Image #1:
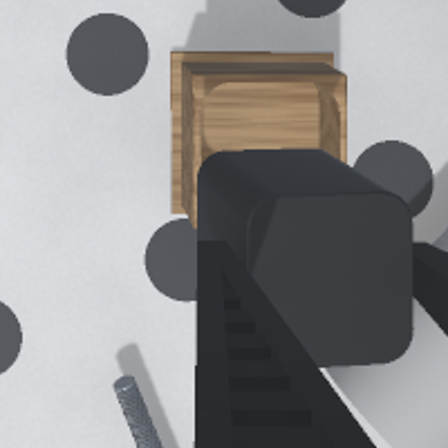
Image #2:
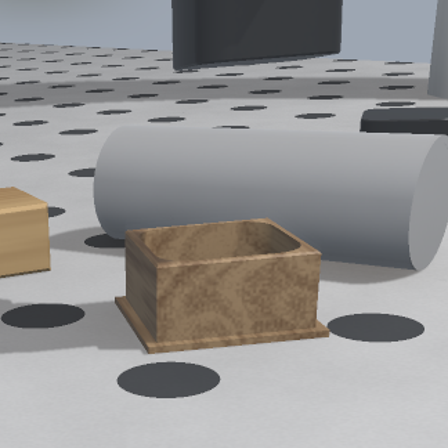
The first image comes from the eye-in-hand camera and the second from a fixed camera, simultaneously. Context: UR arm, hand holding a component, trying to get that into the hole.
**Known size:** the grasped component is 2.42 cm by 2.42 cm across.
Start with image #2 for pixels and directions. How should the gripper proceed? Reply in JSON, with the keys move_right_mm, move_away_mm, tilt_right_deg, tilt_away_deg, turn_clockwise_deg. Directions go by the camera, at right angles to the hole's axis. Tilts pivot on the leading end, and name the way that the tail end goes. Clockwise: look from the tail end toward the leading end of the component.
{"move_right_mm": -5.4, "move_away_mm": 7.7, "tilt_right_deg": 2, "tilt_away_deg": -6, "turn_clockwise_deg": 0}
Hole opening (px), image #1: (270, 151)
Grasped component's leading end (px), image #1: (268, 222)
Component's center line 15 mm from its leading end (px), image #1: (306, 257)
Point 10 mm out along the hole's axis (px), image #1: (285, 166)
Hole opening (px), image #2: (216, 240)
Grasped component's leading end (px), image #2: (253, 62)
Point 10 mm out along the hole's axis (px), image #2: (218, 186)
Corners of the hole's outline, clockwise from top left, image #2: (133, 230), (264, 219), (311, 250), (162, 263)
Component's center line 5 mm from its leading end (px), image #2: (253, 29)
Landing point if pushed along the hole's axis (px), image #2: (245, 249)
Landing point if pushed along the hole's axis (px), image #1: (225, 166)
